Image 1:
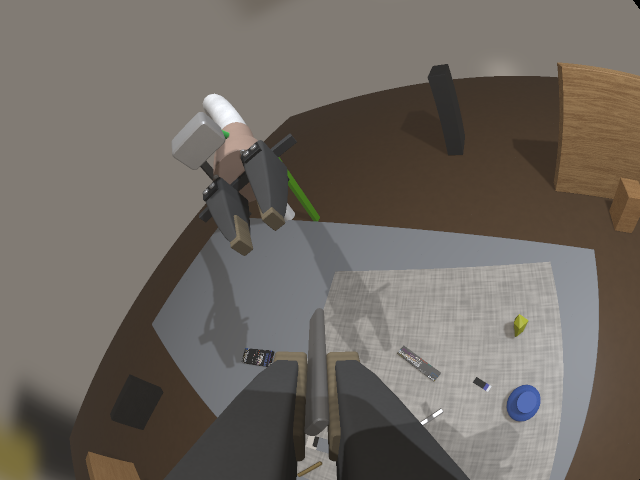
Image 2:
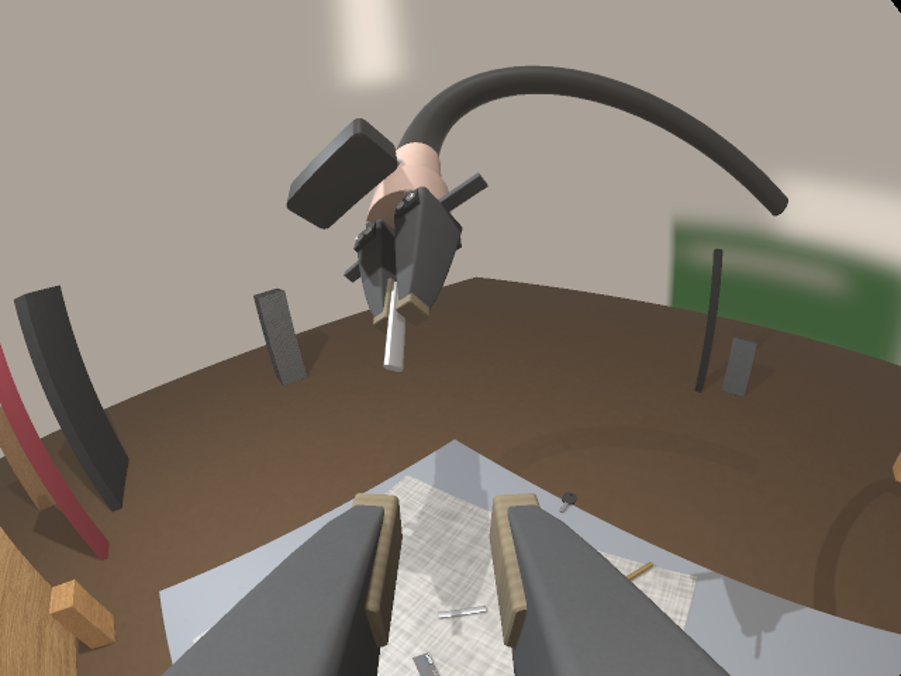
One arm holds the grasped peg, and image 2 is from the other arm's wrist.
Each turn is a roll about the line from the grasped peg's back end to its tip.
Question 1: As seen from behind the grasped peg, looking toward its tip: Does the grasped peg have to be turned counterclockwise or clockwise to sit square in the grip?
Counterclockwise
